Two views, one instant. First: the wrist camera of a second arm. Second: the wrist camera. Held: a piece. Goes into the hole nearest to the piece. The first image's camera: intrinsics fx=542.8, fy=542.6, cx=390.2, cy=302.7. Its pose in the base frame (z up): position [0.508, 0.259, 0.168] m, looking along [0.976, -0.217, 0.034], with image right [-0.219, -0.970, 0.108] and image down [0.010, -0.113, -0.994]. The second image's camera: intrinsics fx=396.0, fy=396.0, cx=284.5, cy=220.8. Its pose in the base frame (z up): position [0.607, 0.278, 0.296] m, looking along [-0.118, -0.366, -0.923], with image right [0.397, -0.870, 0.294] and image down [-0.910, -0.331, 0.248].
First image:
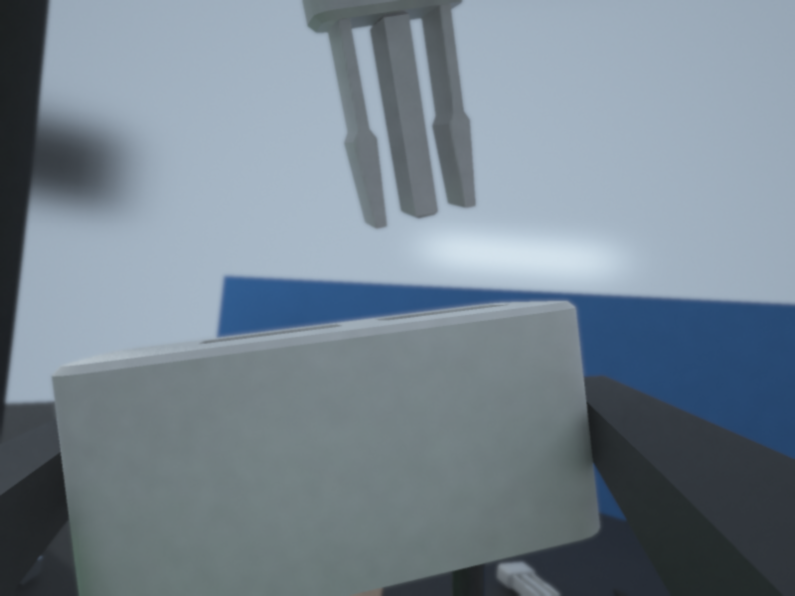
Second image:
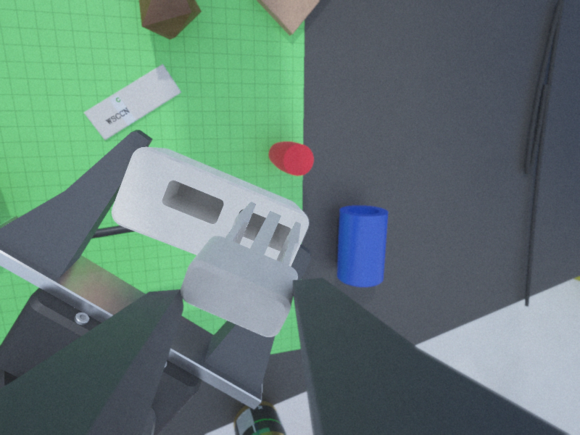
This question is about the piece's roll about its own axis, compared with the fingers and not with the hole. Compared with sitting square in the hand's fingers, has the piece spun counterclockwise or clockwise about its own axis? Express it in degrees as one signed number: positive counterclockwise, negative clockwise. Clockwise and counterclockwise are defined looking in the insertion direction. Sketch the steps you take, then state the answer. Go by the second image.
Across its tip, its midline runs from (246,212) to (296,234)
Square in the fingers, that would run from (244,223) to (298,223)
So it's rolled about 26° clockwise
Answer: -26

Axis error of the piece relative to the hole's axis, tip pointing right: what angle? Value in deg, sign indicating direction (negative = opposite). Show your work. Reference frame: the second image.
Tip at (271,223)
30 mm back along its center line: (247,272)
If it were straight, that would be at (278,247)
The difference has a component of 30.8 px left
At about 4.43 px/mm, that's 30.8 / 4.43 = 7.0 mm
Its rear end leans asin(7.0 / 30) = 13° that way, so its tip points right
Answer: +13

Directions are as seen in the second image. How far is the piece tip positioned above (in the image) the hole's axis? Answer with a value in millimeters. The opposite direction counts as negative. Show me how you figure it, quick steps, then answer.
Tip at (271,223), hole at (262,230)
Gap along the axis ≈ 15.5 mm
Pushed straight in, it lands at (268,215)
Its miss has a component of 14.4 px up in the image
Scale that way ≈ 2.92 px/mm
Offset = 14.4 / 2.92 = 4.9 mm
Answer: +4.9

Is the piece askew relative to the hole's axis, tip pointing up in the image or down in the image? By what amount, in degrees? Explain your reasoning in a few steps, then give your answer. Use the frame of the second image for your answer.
Tip at (271,223)
30 mm back along its center line: (247,272)
If it were straight, that would be at (278,247)
The difference has a component of 26.5 px down in the image
At about 4.29 px/mm, that's 26.5 / 4.29 = 6.2 mm
Its rear end leans asin(6.2 / 30) = 12° that way, so its tip points up in the image
Answer: Up, 12°

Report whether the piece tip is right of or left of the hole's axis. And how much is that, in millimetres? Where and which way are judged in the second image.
Right, 2.1 mm

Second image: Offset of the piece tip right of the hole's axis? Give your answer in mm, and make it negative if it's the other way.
+2.1
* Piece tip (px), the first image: (419,214)
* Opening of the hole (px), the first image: (441,312)
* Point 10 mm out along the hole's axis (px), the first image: (433,245)
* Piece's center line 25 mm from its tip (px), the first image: (391,42)
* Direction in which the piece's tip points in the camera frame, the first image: [0.17, 0.93, 0.32]
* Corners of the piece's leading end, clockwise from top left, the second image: (250,201), (301,223), (291,245), (241,224)
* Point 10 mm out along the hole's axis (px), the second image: (263,236)
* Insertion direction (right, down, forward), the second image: [-0.09, -0.17, 0.98]
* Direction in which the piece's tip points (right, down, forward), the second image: [0.15, -0.36, 0.92]
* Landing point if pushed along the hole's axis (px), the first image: (430,312)

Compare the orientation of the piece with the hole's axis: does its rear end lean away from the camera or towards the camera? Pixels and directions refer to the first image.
Towards

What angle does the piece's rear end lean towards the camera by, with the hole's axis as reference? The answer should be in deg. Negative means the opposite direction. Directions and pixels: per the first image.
+18
